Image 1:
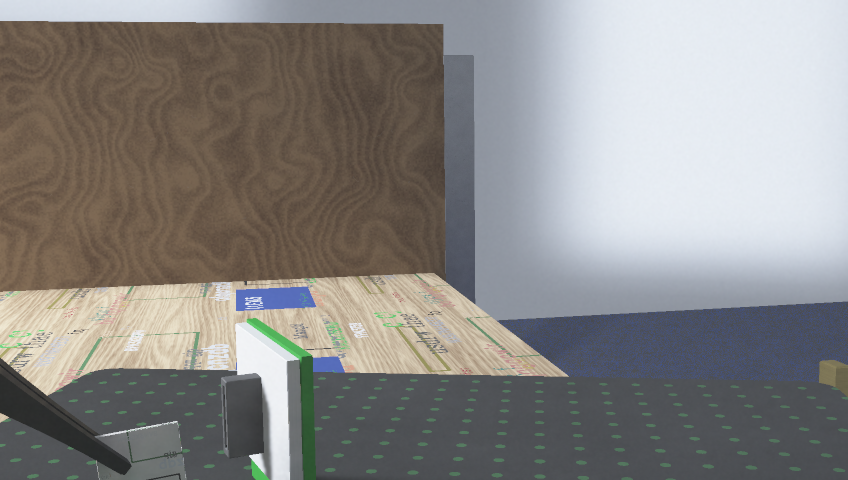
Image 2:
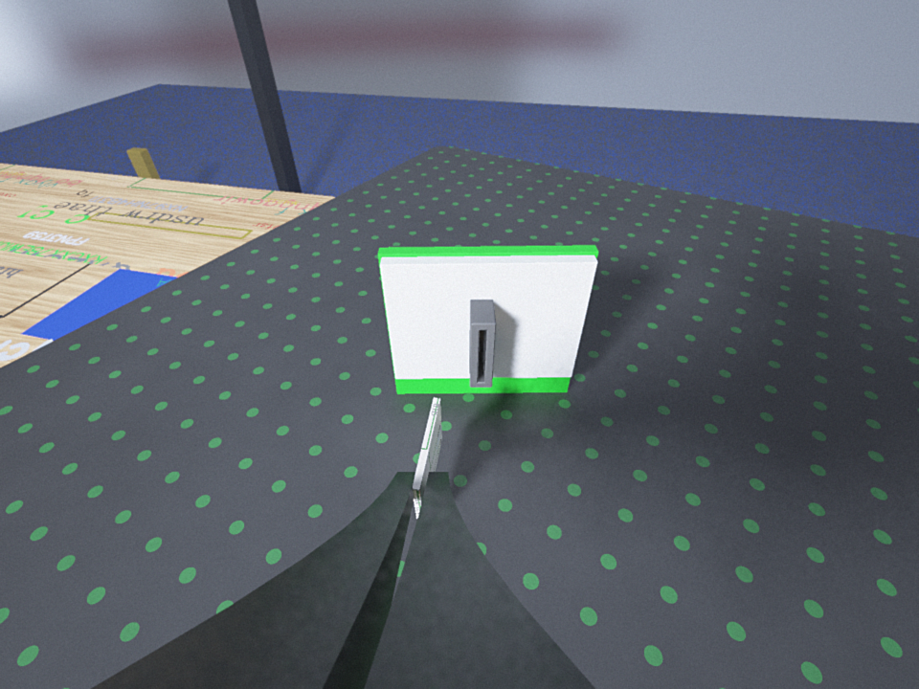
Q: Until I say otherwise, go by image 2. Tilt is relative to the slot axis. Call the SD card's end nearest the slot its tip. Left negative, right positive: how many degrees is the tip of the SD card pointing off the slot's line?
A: 9°
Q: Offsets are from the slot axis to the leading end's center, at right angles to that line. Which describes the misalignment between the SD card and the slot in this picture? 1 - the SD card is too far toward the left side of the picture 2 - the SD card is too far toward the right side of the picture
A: 1
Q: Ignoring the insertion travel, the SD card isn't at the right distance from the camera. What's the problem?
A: It's too far from the camera.
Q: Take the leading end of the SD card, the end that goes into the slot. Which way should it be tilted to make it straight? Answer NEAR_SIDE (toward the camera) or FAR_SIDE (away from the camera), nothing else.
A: FAR_SIDE
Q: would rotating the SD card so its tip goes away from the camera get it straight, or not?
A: yes
